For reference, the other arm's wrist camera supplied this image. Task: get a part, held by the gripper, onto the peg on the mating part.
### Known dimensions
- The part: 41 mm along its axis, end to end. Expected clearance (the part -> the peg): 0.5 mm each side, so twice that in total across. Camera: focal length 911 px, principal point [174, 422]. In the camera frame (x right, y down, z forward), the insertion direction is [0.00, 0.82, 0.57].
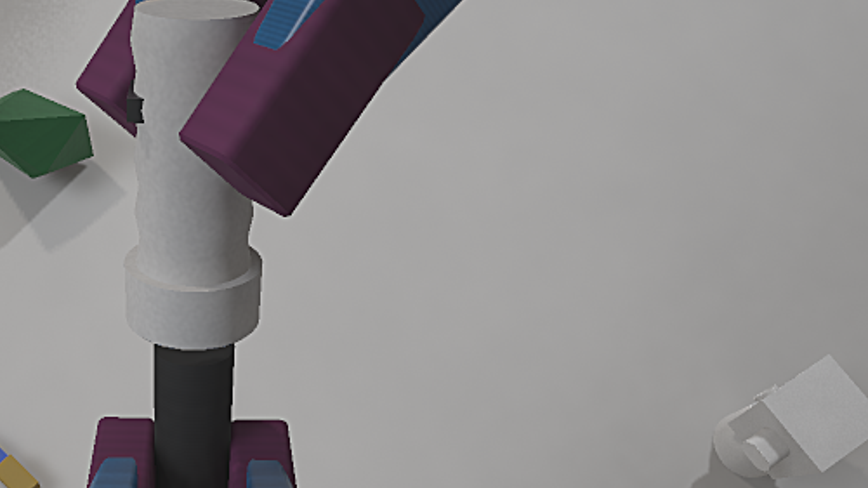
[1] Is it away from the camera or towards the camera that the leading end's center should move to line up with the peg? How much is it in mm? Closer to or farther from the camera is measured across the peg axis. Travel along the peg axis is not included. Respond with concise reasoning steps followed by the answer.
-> Leading end at [192, 317], peg at [194, 345]
Gap along the axis ≈ 11.3 mm
Pushed straight on, it lands at [191, 385]
Its miss has a component of 40.3 px towards the camera
Scale that way ≈ 3.36 px/mm
Offset = 40.3 / 3.36 = 12.0 mm
Answer: Away, 12.0 mm
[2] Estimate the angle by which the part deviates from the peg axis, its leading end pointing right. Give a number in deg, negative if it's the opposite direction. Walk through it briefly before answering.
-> Leading end at [192, 317]
30 mm back along its center line: [195, 100]
If it were straight, that would be at [195, 100]
The difference has a component of 0.1 px left
At about 8.16 px/mm, that's 0.1 / 8.16 = 0.0 mm
Its rear end leans asin(0.0 / 30) = 0° that way
Answer: 0
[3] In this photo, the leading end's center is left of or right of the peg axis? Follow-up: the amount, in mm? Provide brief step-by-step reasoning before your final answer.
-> Leading end at [192, 317], peg at [194, 345]
Gap along the axis ≈ 11.3 mm
Pushed straight on, it lands at [191, 385]
Its miss has a component of 1.8 px left
Scale that way ≈ 6.51 px/mm
Offset = 1.8 / 6.51 = 0.3 mm
Answer: Left, 0.3 mm
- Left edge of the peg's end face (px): [153, 344]
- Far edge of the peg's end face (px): [194, 325]
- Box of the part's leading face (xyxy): [126, 288, 258, 350]
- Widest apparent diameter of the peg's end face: 81 px
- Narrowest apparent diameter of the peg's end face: 40 px
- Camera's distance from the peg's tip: 14.6 cm
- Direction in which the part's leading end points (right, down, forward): [0.00, 0.82, 0.57]
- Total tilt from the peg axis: 0 degrees
